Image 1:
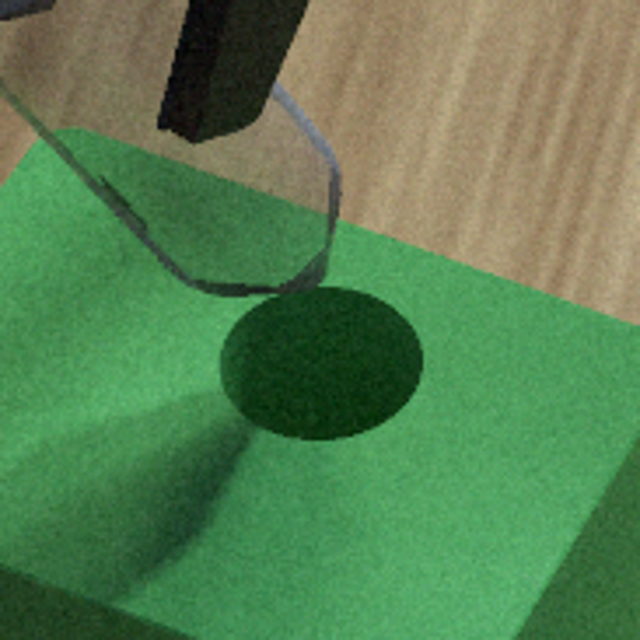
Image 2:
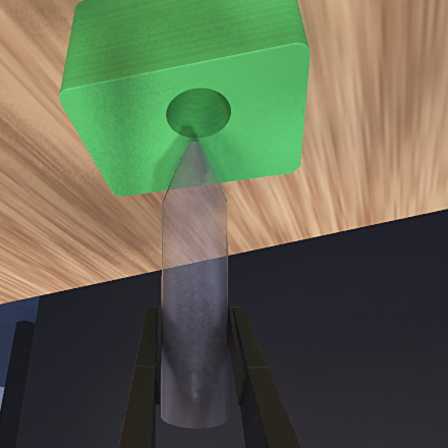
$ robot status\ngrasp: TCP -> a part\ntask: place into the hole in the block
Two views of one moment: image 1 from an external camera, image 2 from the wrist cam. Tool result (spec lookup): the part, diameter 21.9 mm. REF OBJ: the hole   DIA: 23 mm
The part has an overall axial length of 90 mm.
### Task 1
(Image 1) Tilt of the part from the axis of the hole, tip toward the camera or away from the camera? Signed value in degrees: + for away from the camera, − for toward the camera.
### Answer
18
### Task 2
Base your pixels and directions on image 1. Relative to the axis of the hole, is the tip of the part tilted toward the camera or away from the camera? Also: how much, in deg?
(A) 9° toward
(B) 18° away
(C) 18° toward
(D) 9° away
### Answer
B
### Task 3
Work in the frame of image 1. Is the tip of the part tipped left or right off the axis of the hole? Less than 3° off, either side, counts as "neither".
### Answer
Right
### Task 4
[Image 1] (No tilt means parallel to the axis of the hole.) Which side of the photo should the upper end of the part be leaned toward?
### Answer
The right.
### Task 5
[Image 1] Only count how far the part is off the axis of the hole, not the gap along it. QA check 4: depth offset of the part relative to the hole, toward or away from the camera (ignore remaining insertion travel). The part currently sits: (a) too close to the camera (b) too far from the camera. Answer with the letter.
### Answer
b
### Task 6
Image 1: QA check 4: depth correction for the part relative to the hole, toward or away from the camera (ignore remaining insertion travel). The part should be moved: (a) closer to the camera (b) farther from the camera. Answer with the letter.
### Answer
a
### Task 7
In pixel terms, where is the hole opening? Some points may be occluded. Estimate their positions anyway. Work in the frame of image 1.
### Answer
(321, 362)
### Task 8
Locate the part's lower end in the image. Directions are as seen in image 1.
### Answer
(304, 269)
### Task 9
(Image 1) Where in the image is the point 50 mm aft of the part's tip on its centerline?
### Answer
(141, 85)
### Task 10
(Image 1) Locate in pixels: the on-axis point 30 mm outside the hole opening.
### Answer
(305, 178)
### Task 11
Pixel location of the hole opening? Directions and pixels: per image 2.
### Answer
(198, 114)
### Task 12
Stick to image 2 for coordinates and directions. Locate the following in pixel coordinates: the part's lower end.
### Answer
(194, 144)
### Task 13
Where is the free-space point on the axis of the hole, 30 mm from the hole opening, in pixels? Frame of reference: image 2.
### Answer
(201, 182)
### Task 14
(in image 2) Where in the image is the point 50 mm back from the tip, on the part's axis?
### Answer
(194, 293)
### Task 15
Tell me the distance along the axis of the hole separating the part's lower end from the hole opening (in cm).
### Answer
1.41 cm
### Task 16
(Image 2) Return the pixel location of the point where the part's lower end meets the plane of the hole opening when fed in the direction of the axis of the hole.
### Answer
(193, 113)
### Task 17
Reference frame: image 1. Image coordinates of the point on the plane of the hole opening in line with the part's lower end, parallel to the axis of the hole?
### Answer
(311, 353)
